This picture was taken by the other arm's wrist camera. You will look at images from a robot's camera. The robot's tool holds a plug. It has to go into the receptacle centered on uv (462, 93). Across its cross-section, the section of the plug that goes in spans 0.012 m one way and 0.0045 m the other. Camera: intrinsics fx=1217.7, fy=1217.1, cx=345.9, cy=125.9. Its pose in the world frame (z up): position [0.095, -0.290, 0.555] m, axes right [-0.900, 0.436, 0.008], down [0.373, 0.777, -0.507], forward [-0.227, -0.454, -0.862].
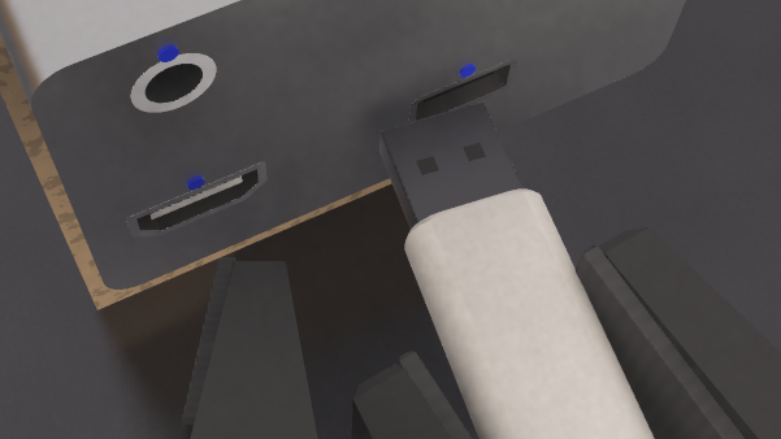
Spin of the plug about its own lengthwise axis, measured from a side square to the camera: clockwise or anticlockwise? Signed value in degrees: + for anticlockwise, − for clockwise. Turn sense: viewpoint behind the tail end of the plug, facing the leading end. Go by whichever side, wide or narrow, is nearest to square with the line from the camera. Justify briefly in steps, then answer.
Across its leading end, its midline runs from (378, 140) to (481, 110)
Square to the camera, that would run from (380, 147) to (481, 103)
So it's rolled about 15° clockwise
Answer: -15

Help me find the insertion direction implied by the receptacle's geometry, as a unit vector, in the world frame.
[0.00, -1.00, 0.00]

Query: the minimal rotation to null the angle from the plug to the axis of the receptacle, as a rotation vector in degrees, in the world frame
[0, 0, 7]

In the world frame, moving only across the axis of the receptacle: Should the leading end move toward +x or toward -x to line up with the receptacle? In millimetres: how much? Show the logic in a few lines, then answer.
Move to the right ≈ 5.0 mm, along [-0.94, 0.00, 0.34]
Move away from the viewer ≈ 12.0 mm, along [-0.34, 0.00, -0.94]
x: 5.0 × -0.94 + 12.0 × -0.34 = -8.8 mm
Answer: 8.8 mm -x

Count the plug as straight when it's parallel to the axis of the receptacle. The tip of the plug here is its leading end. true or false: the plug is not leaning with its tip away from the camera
false

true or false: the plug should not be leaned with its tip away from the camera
true

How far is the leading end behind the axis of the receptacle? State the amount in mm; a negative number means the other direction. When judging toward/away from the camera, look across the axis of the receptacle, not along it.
-12.0

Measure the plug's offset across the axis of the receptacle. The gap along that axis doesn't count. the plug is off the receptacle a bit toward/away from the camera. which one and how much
toward, 12.0 mm

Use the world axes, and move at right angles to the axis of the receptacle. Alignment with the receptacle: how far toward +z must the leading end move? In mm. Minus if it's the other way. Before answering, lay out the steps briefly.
Move to the right ≈ 5.0 mm, along [-0.94, 0.00, 0.34]
Move away from the viewer ≈ 12.0 mm, along [-0.34, 0.00, -0.94]
z: 5.0 × 0.34 + 12.0 × -0.94 = -9.6 mm
Answer: -9.6

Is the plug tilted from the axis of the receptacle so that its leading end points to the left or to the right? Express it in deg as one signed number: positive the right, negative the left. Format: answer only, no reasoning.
+7

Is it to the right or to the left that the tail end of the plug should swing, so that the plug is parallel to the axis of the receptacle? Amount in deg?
7° right
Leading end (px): (430, 125)
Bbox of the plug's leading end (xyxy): [378, 100, 483, 150]
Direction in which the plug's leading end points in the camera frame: [-0.32, -0.82, 0.48]
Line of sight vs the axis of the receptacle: 64°
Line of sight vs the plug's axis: 63°
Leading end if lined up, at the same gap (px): (491, 139)
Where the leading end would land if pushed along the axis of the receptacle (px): (401, 77)
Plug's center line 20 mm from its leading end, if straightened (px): (522, 278)
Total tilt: 7°
